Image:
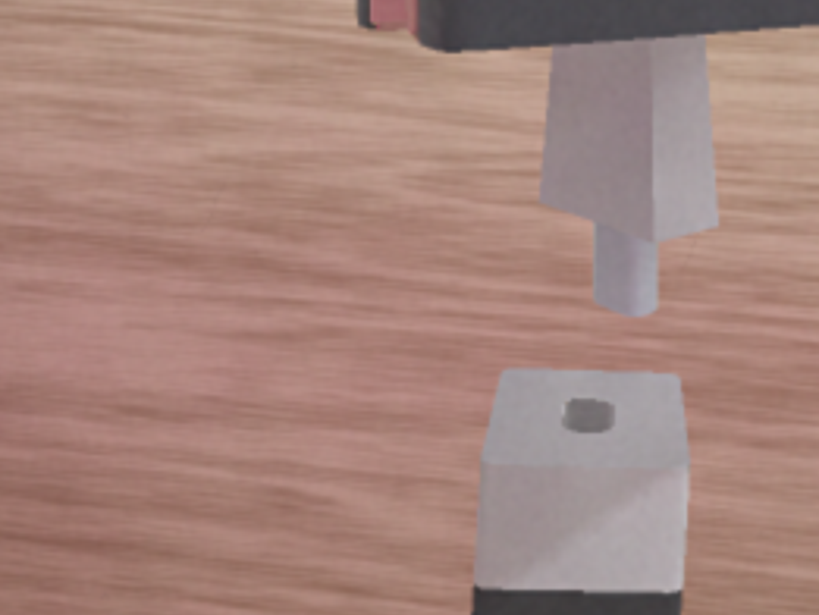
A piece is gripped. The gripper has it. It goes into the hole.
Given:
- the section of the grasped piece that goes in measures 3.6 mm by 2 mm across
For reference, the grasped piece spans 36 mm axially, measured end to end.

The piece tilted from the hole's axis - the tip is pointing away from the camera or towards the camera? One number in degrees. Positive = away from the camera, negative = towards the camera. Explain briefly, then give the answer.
If it were straight, the piece would be seen about 71° from end-on
It's seen about 70° from end-on
Its rear end leans 71 - 70 = 1° towards the camera, so its tip points away from the camera
Answer: 1

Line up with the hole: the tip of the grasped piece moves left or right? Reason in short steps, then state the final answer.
Tip at [625, 304], hole at [588, 414]
Gap along the axis ≈ 5.5 mm
Pushed straight in, it lands at [618, 415]
Its miss has a component of 29.8 px right
Scale that way ≈ 20.05 px/mm
Offset = 29.8 / 20.05 = 1.5 mm
Answer: left

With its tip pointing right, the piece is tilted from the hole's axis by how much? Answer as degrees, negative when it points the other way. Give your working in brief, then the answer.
Tip at [625, 304]
10 mm back along its center line: [626, 105]
If it were straight, that would be at [636, 104]
The difference has a component of 9.8 px left
At about 19.99 px/mm, that's 9.8 / 19.99 = 0.5 mm
Its rear end leans asin(0.5 / 10) = 3° that way, so its tip points right
Answer: 3

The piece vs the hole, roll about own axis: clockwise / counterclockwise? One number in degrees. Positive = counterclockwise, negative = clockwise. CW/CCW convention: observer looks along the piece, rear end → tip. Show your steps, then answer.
Across its tip, its midline runs from [609, 309] to [640, 300]
Matched to the hole, that would run from [604, 305] to [645, 304]
So it's rolled about 39° counterclockwise
Answer: 39

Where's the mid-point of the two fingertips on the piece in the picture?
[638, 19]
